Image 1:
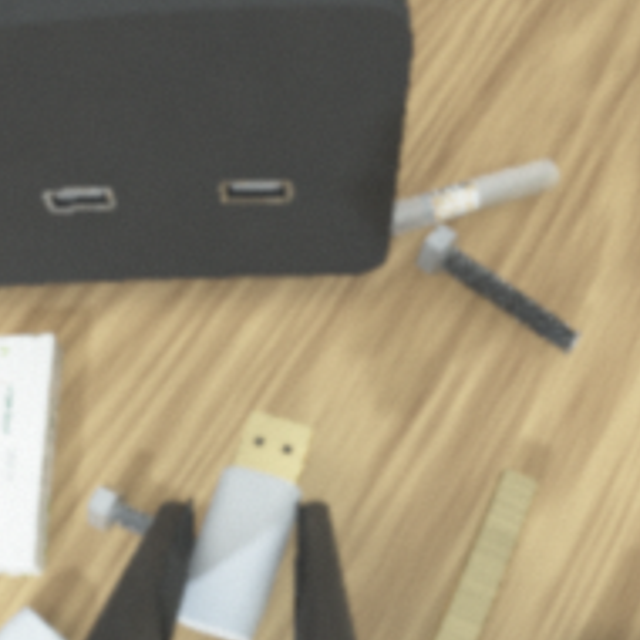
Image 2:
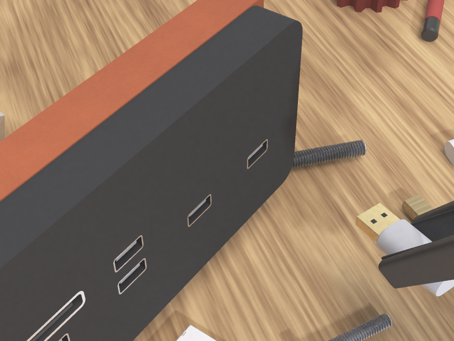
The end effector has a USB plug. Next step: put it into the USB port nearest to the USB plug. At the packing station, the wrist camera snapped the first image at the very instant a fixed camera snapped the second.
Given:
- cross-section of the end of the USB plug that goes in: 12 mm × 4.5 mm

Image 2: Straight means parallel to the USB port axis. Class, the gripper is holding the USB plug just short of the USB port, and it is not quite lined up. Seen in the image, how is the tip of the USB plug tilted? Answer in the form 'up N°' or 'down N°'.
up 13°
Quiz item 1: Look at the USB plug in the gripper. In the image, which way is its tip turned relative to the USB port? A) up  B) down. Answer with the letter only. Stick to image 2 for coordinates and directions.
A
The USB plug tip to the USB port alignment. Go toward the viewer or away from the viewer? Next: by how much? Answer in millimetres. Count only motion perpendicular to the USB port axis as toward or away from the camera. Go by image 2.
toward, 10 mm
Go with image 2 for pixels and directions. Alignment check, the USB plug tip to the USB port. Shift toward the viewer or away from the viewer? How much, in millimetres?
toward, 10 mm
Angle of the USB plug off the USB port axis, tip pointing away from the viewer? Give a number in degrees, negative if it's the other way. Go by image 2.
12
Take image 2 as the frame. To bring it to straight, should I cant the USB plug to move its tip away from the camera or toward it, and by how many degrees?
Tip toward the camera, 12°
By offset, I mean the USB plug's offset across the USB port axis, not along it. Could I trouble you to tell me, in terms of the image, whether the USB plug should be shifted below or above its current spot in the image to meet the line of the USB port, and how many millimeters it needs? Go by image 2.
Above, 2 mm
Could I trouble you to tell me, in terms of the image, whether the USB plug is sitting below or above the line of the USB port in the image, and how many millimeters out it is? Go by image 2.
Below, 2 mm
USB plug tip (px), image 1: (282, 422)
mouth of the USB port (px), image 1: (256, 191)
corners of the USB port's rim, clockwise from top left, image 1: (223, 184), (287, 183), (288, 199), (225, 200)
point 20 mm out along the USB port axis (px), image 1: (254, 275)
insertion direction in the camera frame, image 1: [-0.01, -0.92, 0.39]
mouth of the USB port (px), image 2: (257, 153)
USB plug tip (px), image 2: (367, 213)
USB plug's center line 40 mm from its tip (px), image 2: (449, 282)
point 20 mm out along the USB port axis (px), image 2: (301, 175)
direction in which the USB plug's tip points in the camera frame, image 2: [-0.59, -0.56, 0.59]
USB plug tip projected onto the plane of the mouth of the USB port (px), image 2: (264, 163)
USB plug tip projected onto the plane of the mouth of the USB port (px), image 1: (283, 217)
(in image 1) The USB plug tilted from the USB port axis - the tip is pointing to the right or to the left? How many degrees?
right, 17 degrees
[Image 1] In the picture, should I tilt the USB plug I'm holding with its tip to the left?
Yes
